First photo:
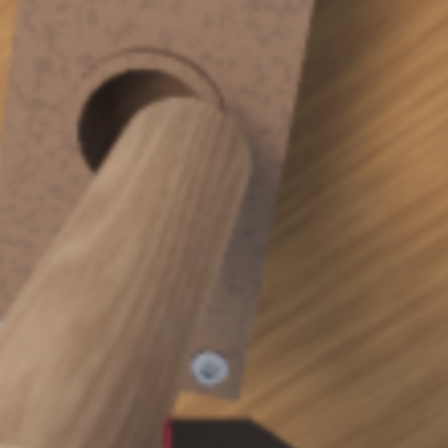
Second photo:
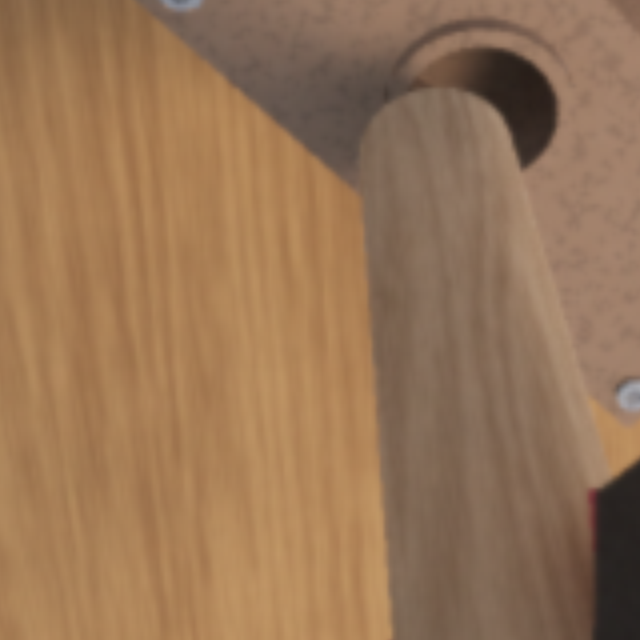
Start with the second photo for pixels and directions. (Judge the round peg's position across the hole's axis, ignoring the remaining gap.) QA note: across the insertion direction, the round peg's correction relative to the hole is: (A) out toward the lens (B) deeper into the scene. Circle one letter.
A
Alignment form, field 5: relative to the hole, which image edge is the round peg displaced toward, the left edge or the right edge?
Left edge
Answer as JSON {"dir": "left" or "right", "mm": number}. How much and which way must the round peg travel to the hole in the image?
{"dir": "right", "mm": 6.0}
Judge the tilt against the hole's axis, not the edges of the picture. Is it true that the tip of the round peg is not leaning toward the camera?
Yes
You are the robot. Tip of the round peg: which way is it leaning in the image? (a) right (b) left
b
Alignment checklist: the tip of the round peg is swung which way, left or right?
left
